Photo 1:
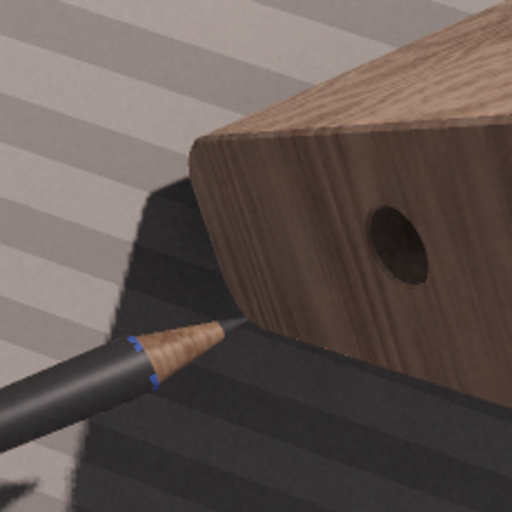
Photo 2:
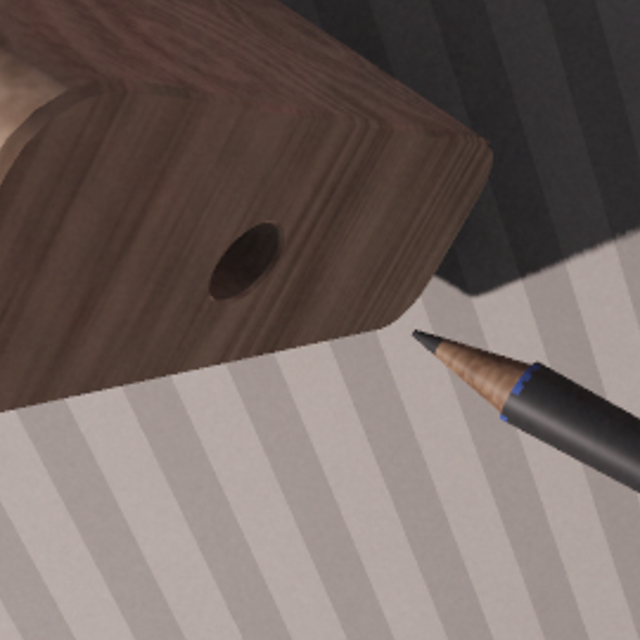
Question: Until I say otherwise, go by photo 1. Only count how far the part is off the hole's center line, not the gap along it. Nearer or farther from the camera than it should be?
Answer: farther

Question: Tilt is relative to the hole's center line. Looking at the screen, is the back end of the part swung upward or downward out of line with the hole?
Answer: downward

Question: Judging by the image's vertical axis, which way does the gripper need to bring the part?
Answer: Up

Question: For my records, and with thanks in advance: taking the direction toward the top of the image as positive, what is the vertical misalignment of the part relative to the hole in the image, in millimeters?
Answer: -2 mm

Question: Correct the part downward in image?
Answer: No
